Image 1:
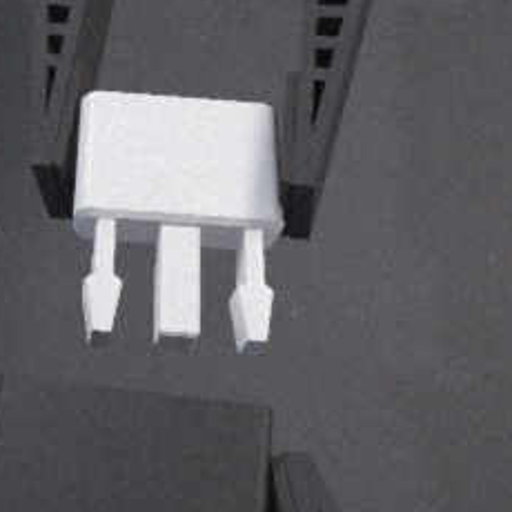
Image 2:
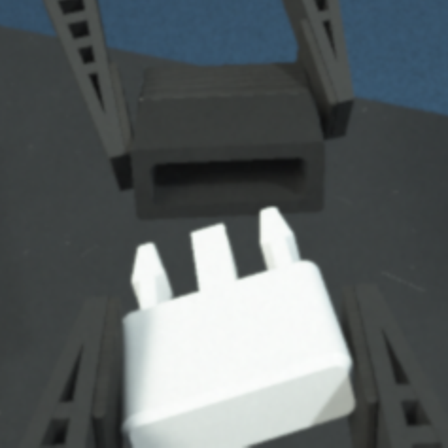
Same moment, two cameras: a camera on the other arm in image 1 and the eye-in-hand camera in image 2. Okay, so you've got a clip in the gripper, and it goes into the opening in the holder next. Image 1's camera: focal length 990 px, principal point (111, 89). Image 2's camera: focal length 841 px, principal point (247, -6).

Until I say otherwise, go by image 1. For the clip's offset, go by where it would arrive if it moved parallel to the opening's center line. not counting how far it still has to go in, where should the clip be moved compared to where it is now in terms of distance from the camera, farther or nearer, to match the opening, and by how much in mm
nearer, 4.5 mm

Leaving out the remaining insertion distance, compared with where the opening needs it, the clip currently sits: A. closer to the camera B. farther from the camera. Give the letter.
B

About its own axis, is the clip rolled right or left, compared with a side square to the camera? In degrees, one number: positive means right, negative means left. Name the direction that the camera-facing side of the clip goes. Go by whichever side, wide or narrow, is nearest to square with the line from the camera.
+8

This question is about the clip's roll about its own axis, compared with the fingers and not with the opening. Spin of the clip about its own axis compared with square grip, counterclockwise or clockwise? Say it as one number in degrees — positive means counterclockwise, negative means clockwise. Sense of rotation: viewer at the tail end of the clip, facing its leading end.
+12

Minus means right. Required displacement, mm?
4.0 mm

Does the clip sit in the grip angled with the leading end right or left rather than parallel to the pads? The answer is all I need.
Right

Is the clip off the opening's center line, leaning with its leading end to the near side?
No

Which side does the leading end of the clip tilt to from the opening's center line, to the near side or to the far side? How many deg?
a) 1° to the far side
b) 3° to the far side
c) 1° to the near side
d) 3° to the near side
b

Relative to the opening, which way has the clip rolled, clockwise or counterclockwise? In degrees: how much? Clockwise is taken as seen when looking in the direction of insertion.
Counterclockwise, 12°
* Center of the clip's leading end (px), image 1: (175, 343)
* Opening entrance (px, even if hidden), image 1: (138, 409)
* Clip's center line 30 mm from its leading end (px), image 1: (177, 155)
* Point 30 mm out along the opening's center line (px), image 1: (166, 209)
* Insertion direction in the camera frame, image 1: [-0.15, 0.82, -0.56]
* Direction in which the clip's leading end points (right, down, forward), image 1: [-0.04, 0.85, -0.52]
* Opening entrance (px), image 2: (229, 181)
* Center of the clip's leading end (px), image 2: (212, 245)
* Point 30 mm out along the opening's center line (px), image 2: (234, 300)
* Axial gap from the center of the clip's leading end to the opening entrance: 11.3 mm
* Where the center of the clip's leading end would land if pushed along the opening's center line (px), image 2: (212, 204)
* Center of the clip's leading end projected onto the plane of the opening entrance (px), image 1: (166, 423)
